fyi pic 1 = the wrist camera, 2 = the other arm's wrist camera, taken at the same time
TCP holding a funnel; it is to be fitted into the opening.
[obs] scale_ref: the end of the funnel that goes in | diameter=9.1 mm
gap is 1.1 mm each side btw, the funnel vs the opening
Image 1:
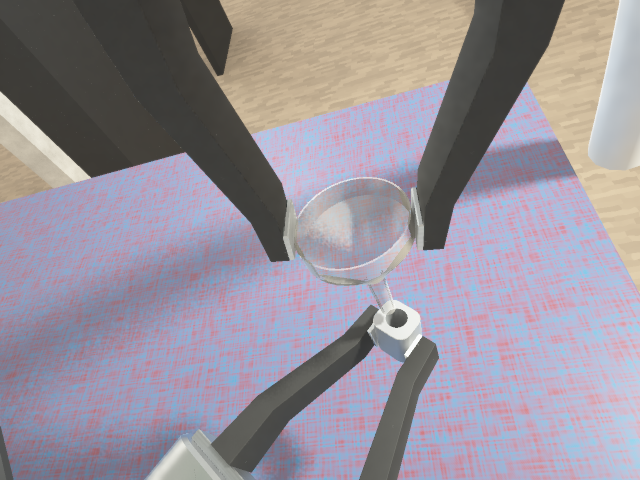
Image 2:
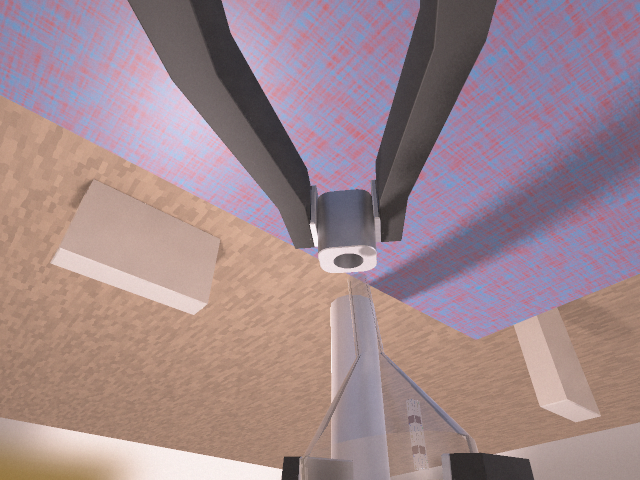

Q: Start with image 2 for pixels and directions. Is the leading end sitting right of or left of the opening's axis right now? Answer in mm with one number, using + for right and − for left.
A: 3.0
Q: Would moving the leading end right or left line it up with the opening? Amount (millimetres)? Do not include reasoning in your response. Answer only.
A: Left, 3.0 mm
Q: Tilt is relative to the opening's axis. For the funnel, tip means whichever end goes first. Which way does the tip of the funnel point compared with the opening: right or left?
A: Left
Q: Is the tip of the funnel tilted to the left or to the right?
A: The tip is tilted to the left.
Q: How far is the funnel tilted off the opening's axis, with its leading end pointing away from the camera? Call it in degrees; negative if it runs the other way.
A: 5
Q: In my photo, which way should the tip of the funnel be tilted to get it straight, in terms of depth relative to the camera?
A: Toward the camera
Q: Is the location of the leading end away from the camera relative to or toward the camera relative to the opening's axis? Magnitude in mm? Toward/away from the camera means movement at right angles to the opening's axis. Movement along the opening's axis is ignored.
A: Toward, 1.7 mm
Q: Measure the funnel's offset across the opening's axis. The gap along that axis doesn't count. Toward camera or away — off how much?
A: 1.7 mm toward the camera.
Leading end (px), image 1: [388, 308]
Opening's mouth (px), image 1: [396, 318]
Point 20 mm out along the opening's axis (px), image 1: [393, 296]
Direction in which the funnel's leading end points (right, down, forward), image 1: [0.34, 0.62, 0.71]
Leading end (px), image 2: [357, 279]
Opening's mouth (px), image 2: [348, 261]
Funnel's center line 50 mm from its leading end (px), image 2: [381, 424]
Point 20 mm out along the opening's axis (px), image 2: [350, 310]
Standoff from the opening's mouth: 8.6 mm
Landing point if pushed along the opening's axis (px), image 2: [356, 258]
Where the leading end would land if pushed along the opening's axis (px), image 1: [390, 317]
